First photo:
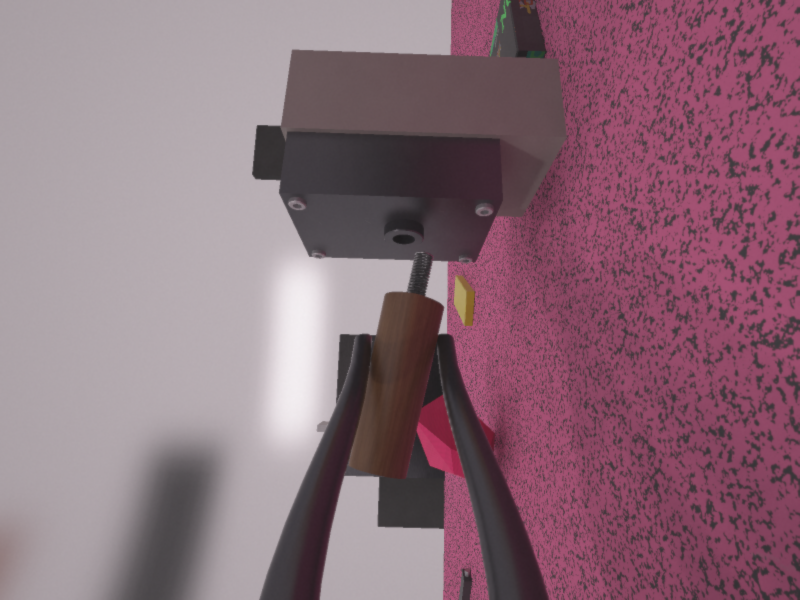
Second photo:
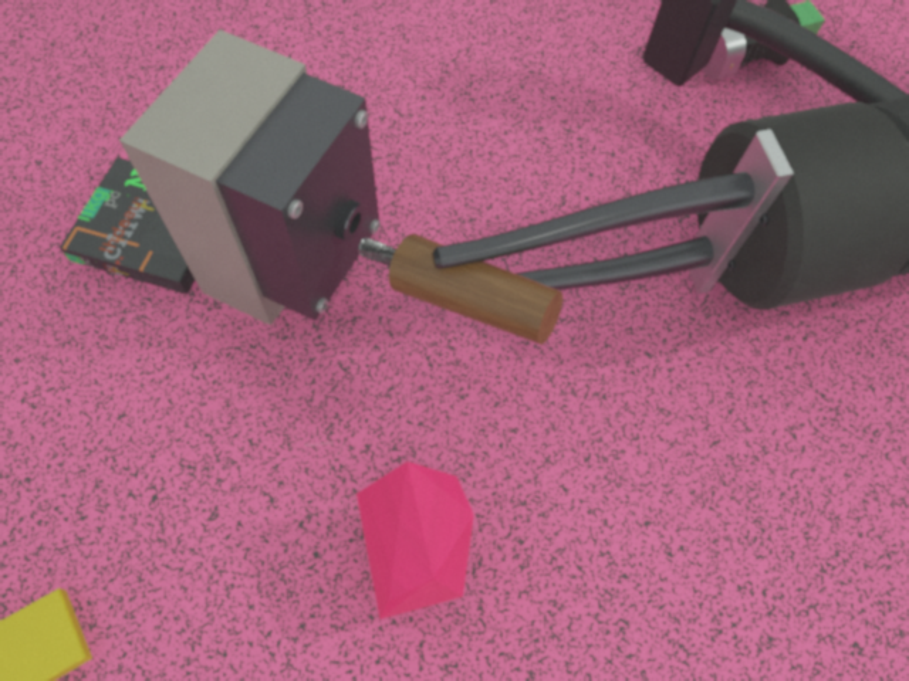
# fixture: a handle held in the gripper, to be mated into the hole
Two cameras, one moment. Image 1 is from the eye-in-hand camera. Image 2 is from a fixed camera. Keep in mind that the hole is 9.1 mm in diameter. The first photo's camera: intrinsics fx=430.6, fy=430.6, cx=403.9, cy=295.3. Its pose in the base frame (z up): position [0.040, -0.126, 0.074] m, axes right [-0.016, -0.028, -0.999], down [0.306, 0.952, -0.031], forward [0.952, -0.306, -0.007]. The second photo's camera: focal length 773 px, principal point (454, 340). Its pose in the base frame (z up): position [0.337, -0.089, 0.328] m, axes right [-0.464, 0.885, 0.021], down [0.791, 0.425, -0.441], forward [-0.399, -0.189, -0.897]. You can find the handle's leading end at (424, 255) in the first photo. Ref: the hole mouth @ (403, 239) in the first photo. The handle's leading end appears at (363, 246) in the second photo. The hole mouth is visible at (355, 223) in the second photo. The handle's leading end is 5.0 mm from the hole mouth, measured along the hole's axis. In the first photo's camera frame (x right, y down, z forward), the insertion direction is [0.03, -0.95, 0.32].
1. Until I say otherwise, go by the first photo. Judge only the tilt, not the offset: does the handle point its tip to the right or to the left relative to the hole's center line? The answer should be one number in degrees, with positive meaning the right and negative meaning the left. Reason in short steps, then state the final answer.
Tip at (424, 255)
50 mm back along its center line: (397, 377)
If it were straight, that would be at (422, 380)
The difference has a component of 25.2 px to the left
At about 2.71 px/mm, that's 25.2 / 2.71 = 9.3 mm
Its rear end leans asin(9.3 / 50) = 11° that way, so its tip points to the right
=> 11
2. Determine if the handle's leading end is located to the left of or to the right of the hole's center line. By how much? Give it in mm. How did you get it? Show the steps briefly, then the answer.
Tip at (424, 255), hole at (403, 239)
Gap along the axis ≈ 5.0 mm
Pushed straight in, it lands at (424, 243)
Its miss has a component of 21.0 px to the right
Scale that way ≈ 2.48 px/mm
Offset = 21.0 / 2.48 = 8.5 mm
=> 8.5 mm right
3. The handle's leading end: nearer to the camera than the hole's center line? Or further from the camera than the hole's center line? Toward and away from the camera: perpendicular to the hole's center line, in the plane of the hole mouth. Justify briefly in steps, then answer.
The first photo: tip at (424, 255), hole at (403, 239)
The second photo: tip at (363, 246), hole at (355, 223)
Let g be the gap along the axis, d the offset away from the first photo's camera, and s the offset to the right in the first photo
s ≈ 8.5 mm
In the first photo it looks 6.0 mm out along the axis: 0.9 g + 0.44 d - 0.01 s = 6.0
In the second photo it looks 7.2 mm across the axis (down is positive): 0.89 d + 0.46 s = 7.2
Solving: g = 5.0 mm, d = 3.7 mm
=> further
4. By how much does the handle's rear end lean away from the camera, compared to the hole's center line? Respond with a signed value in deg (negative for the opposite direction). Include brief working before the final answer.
If it were straight, the handle would be seen about 66° from end-on
It's seen about 68° from end-on
Its rear end leans 68 - 66 = 2° further from the camera, so its tip points nearer to the camera
=> 2
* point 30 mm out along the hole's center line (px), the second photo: (422, 252)
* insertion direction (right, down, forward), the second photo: [-0.89, -0.41, 0.18]
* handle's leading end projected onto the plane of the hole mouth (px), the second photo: (352, 241)
